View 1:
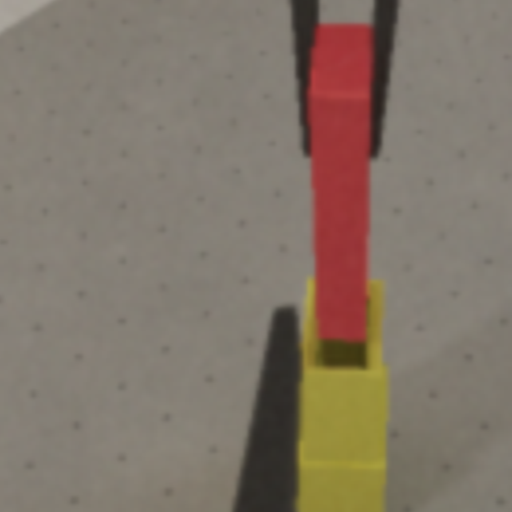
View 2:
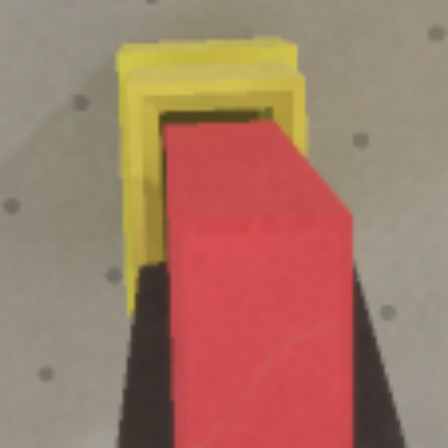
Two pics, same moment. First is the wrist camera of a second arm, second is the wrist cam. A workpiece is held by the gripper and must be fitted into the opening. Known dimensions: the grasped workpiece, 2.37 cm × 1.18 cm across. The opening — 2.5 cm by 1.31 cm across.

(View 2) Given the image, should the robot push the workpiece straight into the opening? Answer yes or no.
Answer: Yes. It's lined up and straight, so slide it straight in.

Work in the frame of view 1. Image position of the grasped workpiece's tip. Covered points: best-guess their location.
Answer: [343, 305]

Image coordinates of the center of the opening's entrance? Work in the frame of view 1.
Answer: [343, 325]

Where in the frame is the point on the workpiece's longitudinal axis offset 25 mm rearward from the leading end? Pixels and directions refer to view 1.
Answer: [342, 233]

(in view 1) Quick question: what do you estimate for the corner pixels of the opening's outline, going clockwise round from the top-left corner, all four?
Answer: [320, 288], [370, 289], [367, 364], [314, 362]

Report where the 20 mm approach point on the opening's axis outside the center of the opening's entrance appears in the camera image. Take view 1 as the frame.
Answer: [343, 270]

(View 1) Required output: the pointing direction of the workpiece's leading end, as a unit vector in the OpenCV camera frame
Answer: [0.01, 0.63, 0.78]

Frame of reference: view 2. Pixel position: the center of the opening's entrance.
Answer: [219, 221]

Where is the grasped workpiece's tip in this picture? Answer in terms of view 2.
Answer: [221, 231]

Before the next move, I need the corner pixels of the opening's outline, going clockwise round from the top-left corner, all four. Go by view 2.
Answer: [158, 113], [275, 108], [278, 327], [165, 330]

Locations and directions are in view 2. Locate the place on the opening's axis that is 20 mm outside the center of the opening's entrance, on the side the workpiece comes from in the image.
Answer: [226, 249]

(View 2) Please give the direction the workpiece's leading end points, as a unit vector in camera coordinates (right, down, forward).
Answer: [0.05, -0.22, 0.97]

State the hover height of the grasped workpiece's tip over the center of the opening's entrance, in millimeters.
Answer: 7.4

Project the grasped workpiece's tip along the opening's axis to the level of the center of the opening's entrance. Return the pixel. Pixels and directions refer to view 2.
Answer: [219, 221]

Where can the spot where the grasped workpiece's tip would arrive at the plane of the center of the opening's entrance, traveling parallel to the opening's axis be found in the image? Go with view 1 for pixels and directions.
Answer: [343, 325]

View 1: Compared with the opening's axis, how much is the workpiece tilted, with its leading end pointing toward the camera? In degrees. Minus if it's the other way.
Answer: 0.0

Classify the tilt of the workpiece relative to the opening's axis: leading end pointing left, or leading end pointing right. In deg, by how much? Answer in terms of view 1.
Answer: 0.0°
